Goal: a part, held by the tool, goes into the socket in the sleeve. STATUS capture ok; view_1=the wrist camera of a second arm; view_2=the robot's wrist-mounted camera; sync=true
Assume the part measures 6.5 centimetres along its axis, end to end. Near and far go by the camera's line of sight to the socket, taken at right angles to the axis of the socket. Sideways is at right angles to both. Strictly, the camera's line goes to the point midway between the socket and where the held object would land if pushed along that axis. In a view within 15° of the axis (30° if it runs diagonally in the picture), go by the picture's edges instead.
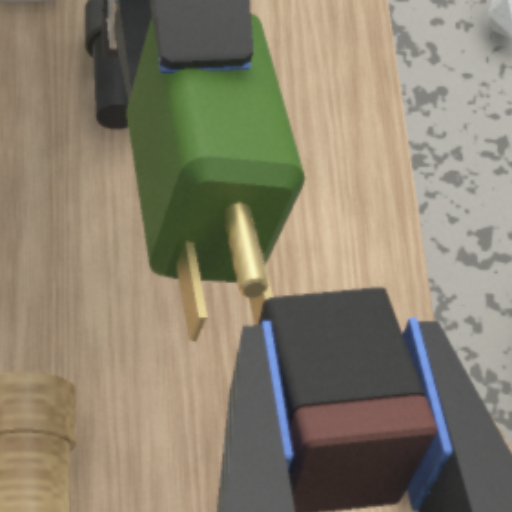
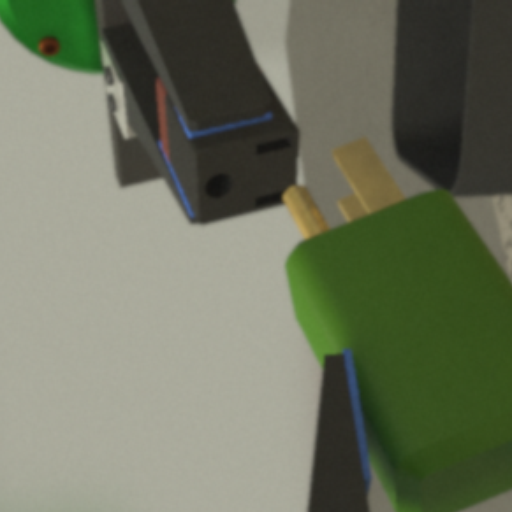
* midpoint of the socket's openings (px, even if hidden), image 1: x=312, y=334
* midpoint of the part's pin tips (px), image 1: x=243, y=313
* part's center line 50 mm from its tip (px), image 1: x=200, y=113
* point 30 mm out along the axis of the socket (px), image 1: x=269, y=193
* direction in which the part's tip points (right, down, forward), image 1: [0.09, 0.82, -0.57]
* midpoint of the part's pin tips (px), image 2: x=324, y=181
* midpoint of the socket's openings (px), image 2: x=248, y=178
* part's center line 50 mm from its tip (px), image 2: x=451, y=393
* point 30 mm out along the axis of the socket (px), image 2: x=306, y=285
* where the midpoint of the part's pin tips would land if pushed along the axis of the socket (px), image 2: x=298, y=138
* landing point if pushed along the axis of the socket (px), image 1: x=260, y=377
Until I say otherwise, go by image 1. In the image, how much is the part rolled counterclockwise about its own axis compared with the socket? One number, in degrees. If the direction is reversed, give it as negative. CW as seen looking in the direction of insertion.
11
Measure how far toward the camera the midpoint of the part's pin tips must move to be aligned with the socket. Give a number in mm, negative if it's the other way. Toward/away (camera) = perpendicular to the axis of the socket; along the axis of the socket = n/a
7.3
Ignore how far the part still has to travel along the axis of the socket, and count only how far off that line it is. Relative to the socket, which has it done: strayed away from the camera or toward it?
away
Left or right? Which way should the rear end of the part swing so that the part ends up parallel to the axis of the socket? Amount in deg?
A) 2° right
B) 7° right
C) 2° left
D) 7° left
C
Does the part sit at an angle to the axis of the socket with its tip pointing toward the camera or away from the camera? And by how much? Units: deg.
toward, 1°
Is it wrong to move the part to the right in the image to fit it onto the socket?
No
